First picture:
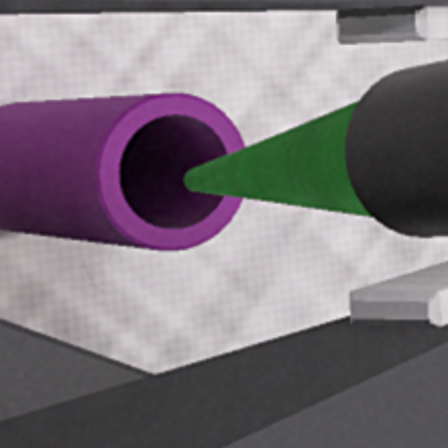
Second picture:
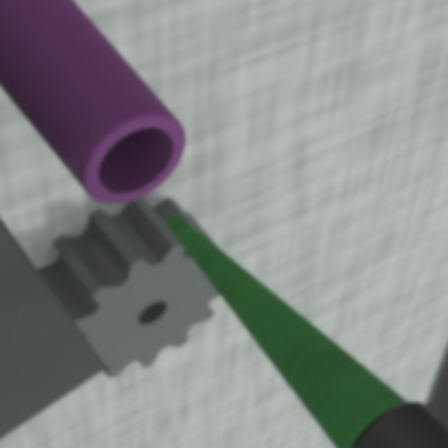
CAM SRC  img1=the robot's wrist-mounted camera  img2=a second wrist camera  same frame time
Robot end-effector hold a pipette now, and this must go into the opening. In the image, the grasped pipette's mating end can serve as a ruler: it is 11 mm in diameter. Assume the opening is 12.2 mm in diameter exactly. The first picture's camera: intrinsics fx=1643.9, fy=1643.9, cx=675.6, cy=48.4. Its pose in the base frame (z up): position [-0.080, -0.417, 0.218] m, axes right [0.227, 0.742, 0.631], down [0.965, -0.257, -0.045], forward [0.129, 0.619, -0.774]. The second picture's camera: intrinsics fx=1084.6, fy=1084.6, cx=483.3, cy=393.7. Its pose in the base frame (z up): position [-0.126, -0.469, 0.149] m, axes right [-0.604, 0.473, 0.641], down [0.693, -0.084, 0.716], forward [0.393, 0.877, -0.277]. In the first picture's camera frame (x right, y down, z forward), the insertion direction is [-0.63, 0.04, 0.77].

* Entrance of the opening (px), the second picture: x=136, y=161
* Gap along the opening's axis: 13.9 mm
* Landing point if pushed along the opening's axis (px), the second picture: x=119, y=155
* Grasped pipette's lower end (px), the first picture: x=195, y=179
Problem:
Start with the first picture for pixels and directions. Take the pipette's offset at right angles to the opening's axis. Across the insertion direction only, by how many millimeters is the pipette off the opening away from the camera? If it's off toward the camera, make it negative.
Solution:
-3.6 mm
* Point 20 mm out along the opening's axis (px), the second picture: x=216, y=255
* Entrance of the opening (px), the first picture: x=175, y=171
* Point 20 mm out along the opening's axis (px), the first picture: x=257, y=174
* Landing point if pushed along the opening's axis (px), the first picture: x=141, y=177
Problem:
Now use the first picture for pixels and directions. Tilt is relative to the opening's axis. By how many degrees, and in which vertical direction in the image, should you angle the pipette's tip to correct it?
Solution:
4° up
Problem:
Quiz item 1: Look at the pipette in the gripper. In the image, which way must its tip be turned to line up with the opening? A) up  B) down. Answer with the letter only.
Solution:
A
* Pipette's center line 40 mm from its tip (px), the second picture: x=363, y=417
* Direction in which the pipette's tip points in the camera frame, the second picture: [-0.68, -0.67, 0.29]
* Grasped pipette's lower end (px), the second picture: x=174, y=221
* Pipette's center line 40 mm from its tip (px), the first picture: x=395, y=155
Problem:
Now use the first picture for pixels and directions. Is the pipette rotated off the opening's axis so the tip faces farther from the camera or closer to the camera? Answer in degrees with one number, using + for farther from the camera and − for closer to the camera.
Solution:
+1
